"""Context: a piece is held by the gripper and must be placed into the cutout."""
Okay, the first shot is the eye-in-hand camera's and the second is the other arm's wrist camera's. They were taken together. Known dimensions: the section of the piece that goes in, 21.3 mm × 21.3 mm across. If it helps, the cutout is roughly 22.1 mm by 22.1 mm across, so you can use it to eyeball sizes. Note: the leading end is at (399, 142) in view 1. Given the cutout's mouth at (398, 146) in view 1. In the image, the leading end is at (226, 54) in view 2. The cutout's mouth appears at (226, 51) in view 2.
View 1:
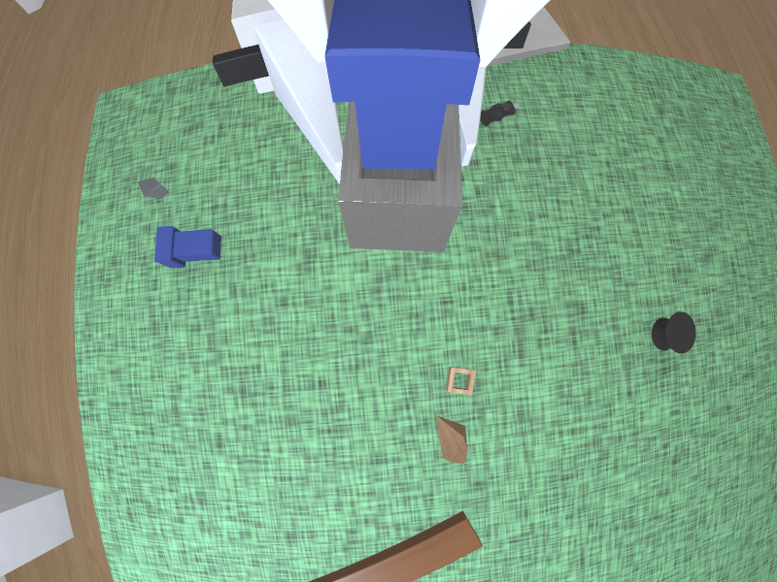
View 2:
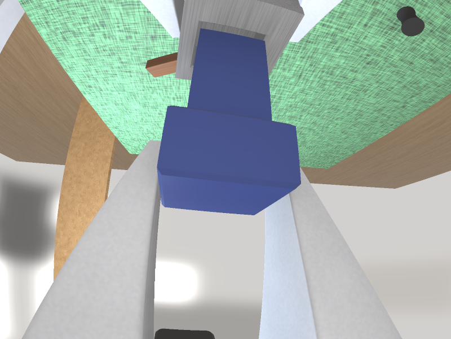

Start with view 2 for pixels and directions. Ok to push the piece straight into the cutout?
No. Tilt the piece's rear end 2° away from the camera, pivoting on its leading end. Then guide it straight in.
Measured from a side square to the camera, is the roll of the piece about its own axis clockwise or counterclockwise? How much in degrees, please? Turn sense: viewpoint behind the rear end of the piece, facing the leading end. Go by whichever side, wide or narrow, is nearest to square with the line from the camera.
10° clockwise
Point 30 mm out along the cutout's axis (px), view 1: (401, 85)
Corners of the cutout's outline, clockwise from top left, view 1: (365, 117), (434, 120), (434, 179), (360, 176)
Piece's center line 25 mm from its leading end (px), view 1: (400, 88)
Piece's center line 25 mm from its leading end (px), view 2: (223, 110)
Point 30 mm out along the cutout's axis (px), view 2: (222, 121)
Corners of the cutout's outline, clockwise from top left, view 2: (200, 22), (265, 36), (246, 76), (192, 66)
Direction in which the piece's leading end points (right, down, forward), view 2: [0.04, -0.93, 0.37]
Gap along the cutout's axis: 2.1 mm
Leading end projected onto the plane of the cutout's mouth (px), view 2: (226, 50)
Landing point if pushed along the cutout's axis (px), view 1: (398, 145)
